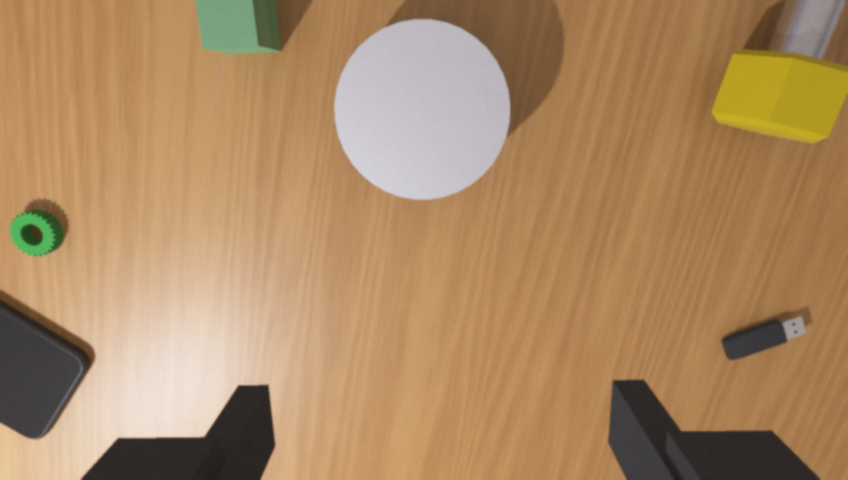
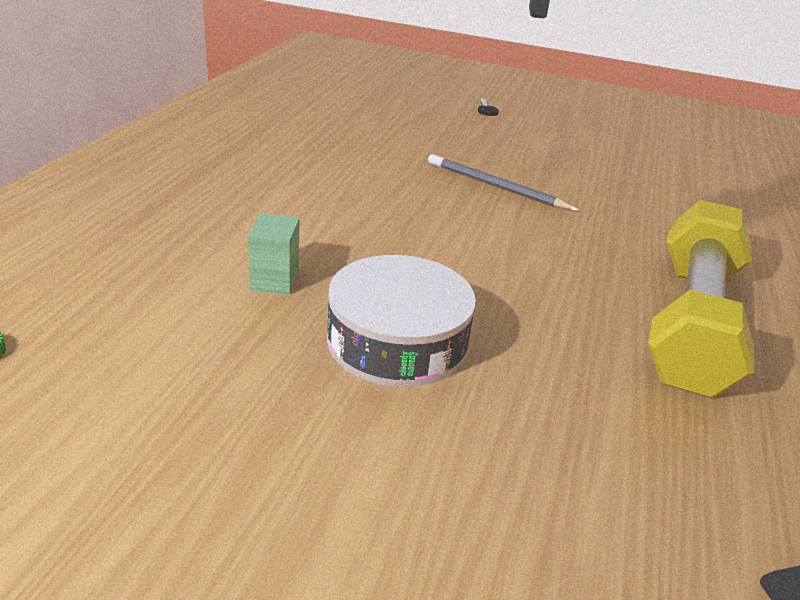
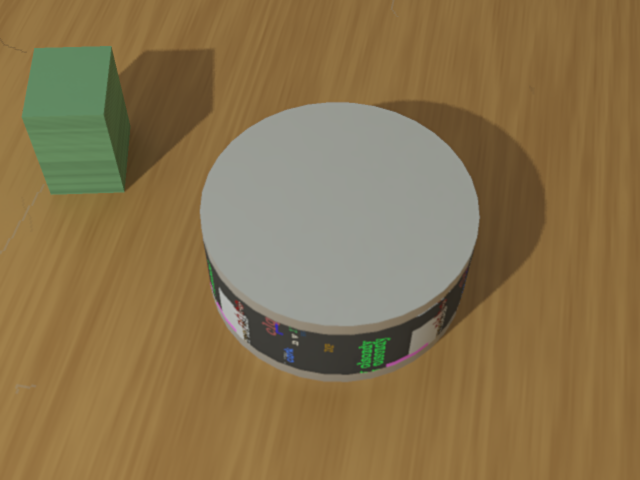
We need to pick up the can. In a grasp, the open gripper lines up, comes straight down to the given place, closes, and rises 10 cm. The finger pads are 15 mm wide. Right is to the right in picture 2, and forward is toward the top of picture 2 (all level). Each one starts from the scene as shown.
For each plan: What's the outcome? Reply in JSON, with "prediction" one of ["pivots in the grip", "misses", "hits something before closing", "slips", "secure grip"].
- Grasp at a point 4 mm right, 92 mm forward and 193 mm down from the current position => {"prediction": "slips"}
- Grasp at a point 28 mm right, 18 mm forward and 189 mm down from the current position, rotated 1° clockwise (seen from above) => {"prediction": "hits something before closing"}
